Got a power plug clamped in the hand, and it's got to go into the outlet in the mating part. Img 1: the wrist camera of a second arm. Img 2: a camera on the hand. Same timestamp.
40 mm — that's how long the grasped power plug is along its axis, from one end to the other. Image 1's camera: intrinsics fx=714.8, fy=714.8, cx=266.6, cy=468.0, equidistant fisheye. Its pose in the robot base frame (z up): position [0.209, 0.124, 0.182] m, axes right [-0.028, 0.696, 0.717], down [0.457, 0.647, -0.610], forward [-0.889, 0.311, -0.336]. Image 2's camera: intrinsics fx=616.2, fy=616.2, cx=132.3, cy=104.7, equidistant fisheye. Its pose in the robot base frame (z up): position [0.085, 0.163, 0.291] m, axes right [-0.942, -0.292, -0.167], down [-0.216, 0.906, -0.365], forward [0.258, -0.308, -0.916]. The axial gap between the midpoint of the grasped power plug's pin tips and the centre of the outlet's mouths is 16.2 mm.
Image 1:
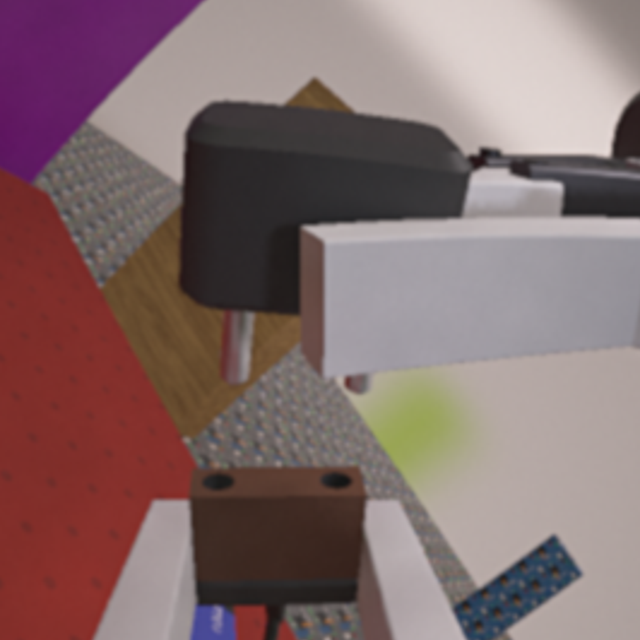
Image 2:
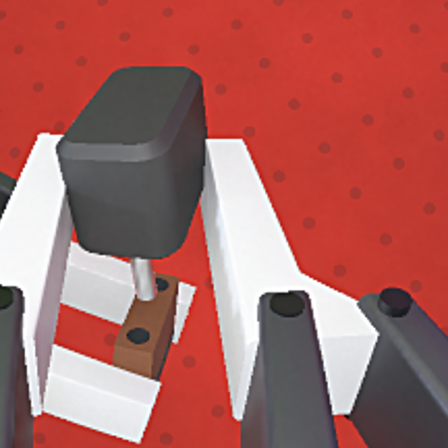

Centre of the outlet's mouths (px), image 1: (277,481)
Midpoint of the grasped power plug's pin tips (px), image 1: (295,382)
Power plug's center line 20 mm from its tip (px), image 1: (311,263)
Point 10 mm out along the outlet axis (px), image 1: (278,425)
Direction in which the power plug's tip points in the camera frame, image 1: [-0.09, 0.76, 0.64]
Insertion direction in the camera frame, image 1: [0.00, 0.86, 0.51]
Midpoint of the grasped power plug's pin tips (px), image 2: (159,265)
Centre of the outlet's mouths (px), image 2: (148,309)
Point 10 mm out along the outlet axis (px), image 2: (151,277)
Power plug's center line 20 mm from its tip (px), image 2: (147,190)
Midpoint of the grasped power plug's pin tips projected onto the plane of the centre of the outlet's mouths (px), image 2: (155,318)
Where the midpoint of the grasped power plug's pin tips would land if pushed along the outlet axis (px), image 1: (293,473)
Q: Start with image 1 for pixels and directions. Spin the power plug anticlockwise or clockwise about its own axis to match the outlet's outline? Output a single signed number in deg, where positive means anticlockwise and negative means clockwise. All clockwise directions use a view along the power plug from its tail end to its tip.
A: +2
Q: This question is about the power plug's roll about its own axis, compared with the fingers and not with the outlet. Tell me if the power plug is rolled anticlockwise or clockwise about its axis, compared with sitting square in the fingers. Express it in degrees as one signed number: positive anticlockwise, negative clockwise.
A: -16
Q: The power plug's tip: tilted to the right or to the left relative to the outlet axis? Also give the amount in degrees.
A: Left, 5 degrees
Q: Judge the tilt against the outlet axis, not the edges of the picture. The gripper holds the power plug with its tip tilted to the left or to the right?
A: The tip is tilted to the left.
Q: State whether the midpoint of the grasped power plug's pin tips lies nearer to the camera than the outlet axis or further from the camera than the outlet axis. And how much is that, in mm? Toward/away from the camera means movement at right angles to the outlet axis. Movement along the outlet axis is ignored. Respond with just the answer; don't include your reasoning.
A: Further, 2.4 mm
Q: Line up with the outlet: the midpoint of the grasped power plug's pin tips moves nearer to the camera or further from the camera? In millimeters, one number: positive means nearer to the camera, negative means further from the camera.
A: +2.4
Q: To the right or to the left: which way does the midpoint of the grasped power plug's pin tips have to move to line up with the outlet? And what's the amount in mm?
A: Left, 2.6 mm
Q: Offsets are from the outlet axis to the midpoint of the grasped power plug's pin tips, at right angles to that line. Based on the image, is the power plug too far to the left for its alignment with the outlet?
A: No
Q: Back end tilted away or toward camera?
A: toward
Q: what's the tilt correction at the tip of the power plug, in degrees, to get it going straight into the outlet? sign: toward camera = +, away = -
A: +9°
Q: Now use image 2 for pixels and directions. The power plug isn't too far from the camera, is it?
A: No, it isn't.
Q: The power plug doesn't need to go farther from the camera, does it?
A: Yes, it does.
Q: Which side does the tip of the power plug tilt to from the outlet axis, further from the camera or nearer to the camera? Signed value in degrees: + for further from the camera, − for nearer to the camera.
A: +3
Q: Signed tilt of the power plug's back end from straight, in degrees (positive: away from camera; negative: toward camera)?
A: -3°
